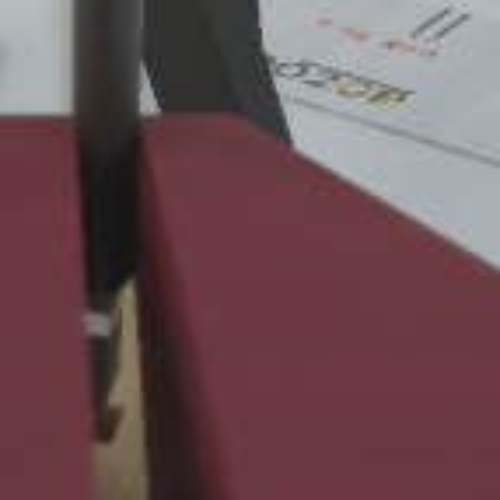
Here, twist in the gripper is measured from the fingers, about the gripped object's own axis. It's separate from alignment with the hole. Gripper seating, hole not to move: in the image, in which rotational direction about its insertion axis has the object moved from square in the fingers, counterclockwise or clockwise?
Clockwise
